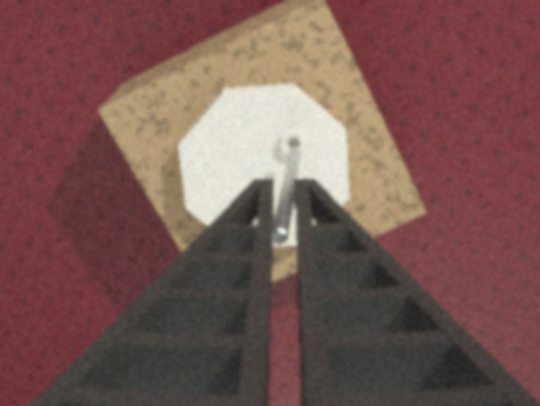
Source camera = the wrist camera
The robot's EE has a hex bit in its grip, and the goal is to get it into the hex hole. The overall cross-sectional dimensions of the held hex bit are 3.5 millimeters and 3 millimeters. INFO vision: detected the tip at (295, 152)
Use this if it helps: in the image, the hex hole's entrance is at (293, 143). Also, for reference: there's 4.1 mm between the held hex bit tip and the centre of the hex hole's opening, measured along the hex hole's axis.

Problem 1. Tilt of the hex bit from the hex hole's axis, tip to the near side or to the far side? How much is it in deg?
far side, 1.4°
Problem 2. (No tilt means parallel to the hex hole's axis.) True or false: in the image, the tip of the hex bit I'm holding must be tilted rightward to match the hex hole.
False
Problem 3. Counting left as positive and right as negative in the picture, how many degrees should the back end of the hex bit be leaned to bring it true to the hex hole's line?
-4.2°
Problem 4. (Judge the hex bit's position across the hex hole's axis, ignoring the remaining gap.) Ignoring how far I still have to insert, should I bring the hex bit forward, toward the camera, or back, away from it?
I should bring it forward.
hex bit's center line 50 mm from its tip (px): (279, 234)
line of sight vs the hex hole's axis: 18.6°
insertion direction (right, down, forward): [0.02, -0.23, 0.97]
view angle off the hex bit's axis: 18.3°
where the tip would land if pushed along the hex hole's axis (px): (295, 147)
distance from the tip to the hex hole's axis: 1.1 mm
